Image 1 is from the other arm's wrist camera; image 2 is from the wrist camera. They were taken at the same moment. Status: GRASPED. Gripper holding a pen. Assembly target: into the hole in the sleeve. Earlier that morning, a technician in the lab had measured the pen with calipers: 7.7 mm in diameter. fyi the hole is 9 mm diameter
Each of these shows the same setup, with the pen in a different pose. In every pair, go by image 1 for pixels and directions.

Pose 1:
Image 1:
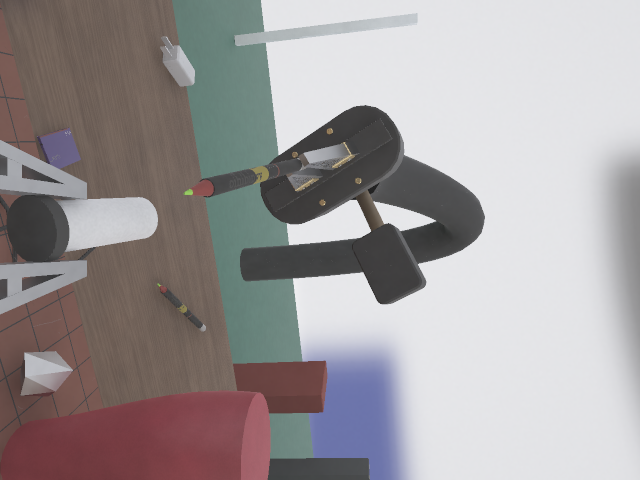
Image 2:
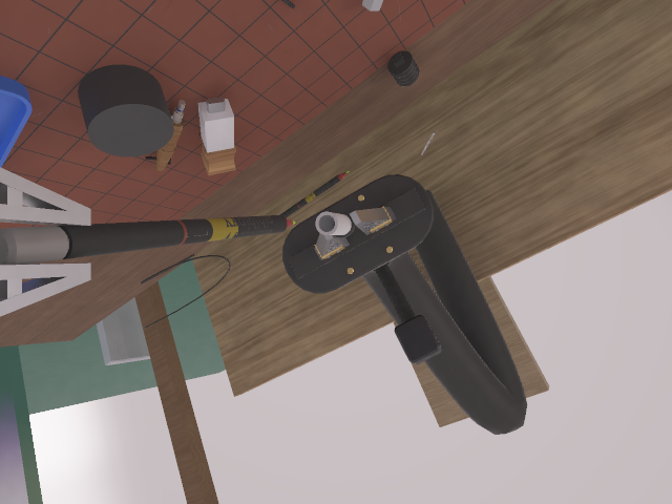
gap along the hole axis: 0.0266 m

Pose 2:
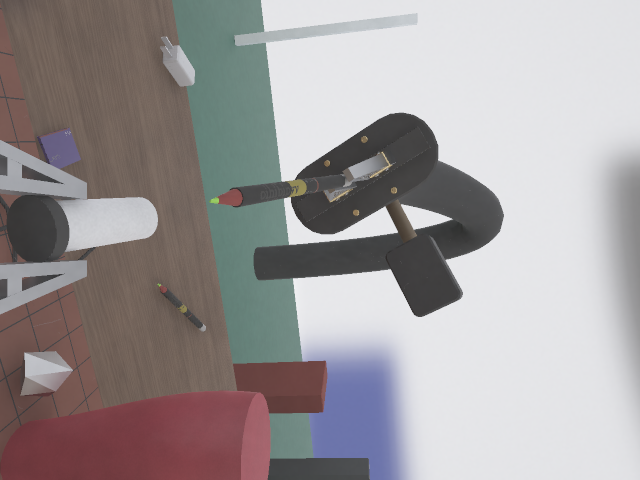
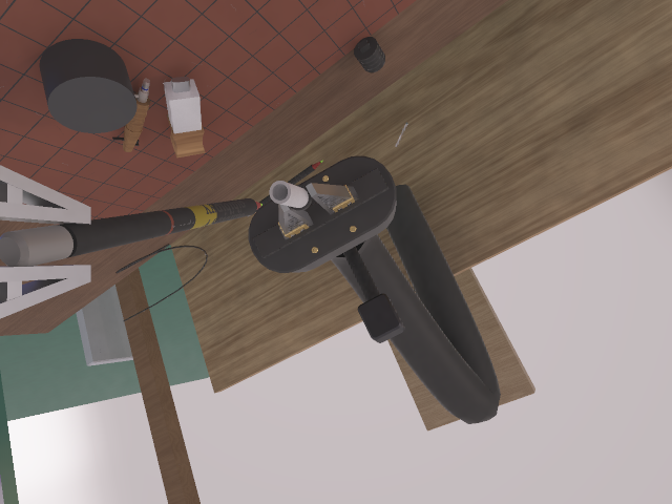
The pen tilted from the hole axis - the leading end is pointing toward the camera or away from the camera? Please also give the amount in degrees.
8 deg away
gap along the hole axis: 0.0251 m
